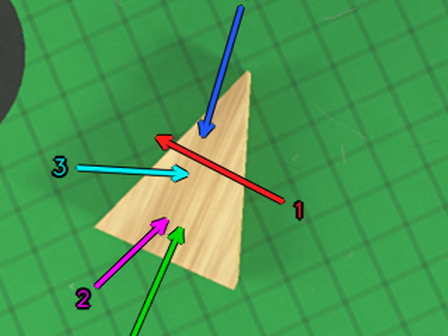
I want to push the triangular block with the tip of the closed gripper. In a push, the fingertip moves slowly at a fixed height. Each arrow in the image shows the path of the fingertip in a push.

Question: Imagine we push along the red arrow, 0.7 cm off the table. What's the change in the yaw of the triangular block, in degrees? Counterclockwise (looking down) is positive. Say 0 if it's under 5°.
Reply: 44
